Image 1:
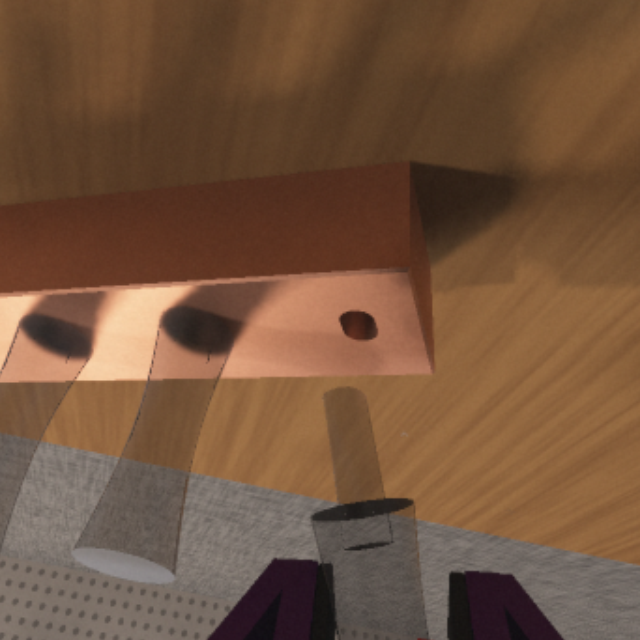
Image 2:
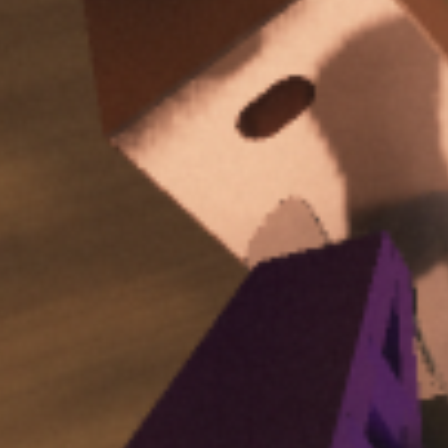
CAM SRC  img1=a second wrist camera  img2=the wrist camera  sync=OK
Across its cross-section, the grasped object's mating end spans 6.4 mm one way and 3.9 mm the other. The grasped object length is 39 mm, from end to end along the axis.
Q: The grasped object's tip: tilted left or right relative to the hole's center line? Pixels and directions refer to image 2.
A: left
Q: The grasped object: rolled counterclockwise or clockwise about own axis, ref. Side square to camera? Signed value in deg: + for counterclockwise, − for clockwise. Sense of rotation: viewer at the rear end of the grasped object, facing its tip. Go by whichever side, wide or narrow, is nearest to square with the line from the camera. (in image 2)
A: 26
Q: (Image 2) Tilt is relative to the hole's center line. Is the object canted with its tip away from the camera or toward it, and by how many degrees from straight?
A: Tip away from the camera, 15°
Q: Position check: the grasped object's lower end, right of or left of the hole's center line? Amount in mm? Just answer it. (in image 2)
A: left, 2.6 mm
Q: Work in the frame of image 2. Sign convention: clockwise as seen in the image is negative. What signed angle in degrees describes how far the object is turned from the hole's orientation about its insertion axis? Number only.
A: 14
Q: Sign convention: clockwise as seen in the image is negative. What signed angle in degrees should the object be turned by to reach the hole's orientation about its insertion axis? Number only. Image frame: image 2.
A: -14
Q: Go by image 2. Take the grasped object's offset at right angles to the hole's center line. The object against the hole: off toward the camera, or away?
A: away
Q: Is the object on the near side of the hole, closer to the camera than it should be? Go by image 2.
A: No
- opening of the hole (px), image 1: (358,326)
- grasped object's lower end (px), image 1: (344,394)
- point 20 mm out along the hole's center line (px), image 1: (346,496)
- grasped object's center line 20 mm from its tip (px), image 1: (381,621)
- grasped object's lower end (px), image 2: (278,236)
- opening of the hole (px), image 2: (276,108)
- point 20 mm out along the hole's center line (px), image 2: (340,317)
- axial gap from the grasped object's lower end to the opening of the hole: 10.6 mm
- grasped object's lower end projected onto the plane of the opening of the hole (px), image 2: (249,132)
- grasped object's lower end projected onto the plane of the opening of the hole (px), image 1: (351,313)
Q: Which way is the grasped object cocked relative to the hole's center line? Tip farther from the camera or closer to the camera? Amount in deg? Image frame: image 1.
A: closer, 9°
